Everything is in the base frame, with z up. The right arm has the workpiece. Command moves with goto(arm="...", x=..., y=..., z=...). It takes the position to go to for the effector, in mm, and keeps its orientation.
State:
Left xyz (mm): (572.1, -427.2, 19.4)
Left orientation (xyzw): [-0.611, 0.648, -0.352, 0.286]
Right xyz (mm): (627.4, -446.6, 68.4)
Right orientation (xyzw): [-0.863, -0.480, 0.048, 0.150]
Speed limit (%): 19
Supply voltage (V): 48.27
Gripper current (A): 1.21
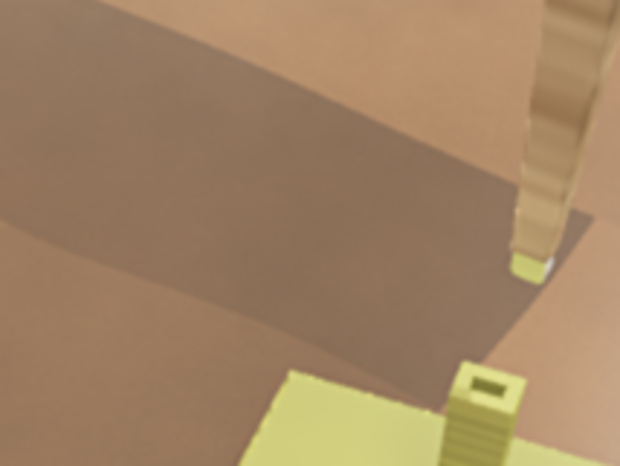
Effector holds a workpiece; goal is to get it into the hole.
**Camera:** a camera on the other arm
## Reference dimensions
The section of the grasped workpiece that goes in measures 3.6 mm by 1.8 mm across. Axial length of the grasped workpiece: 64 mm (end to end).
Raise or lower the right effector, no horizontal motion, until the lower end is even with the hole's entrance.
goto(arm="right", x=627.4, y=-446.6, z=59.9)
